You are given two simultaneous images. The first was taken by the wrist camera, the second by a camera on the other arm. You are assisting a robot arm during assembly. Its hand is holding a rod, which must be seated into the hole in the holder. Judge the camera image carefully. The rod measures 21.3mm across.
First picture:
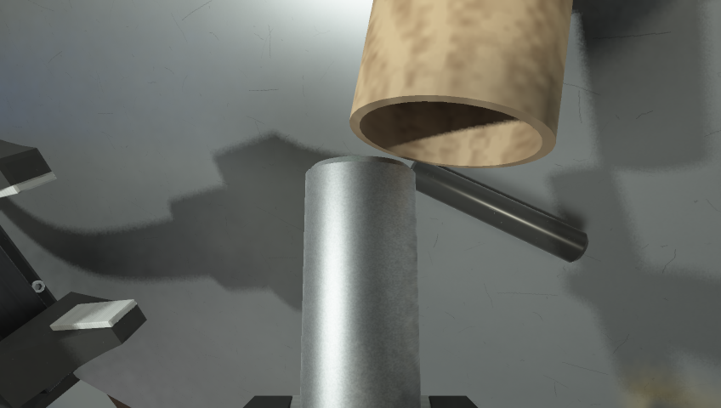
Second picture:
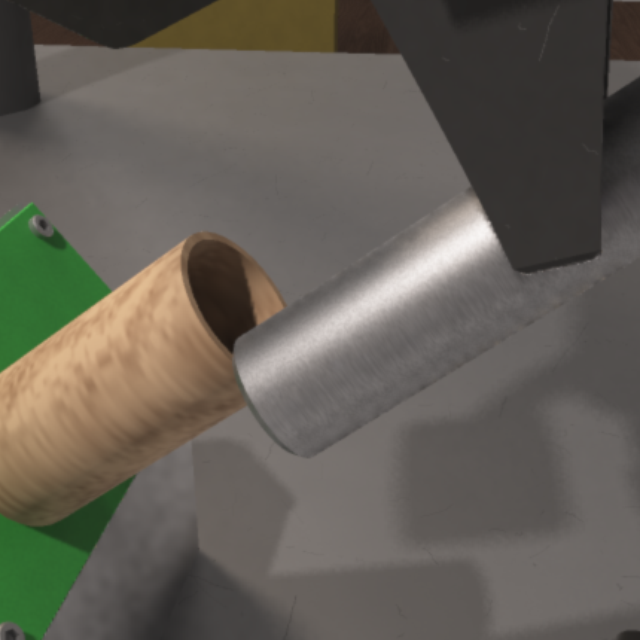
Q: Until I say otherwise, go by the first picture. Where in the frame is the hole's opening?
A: (444, 140)

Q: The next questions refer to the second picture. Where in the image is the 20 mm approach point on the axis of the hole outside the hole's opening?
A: (335, 244)

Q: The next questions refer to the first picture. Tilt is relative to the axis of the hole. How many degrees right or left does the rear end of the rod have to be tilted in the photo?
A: 11° left.

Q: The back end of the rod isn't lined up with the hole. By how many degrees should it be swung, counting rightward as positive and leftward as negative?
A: -11°

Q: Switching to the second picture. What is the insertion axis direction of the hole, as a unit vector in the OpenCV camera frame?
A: [-0.78, 0.50, 0.39]

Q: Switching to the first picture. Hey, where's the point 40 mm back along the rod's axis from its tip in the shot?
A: (360, 386)

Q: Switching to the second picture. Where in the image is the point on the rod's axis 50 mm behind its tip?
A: (553, 222)

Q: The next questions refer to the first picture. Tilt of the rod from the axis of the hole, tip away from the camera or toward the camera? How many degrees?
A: away, 1°

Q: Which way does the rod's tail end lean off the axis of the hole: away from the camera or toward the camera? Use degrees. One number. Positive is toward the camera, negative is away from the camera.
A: 1

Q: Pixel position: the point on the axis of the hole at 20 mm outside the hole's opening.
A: (423, 275)

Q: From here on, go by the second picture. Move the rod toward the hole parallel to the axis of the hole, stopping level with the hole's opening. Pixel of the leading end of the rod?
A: (255, 409)

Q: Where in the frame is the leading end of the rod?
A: (269, 400)

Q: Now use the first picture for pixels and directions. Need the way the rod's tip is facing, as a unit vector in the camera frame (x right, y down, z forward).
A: [0.00, -0.99, 0.15]

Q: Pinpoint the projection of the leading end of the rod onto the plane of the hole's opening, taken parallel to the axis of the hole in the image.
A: (363, 155)

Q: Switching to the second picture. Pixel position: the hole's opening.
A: (242, 305)

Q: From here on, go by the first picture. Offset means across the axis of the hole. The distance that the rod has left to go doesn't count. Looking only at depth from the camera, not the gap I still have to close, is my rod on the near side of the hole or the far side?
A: It's on the far side.

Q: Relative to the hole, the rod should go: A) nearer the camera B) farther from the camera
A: A

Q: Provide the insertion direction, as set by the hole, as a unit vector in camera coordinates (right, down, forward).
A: [0.18, -0.98, 0.12]

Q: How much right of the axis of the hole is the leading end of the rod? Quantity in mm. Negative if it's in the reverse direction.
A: -13.2

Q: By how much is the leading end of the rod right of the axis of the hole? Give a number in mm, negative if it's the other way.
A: -13.2

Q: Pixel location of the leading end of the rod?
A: (360, 169)

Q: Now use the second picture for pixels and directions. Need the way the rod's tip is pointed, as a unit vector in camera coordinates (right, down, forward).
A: [-0.82, 0.53, 0.21]
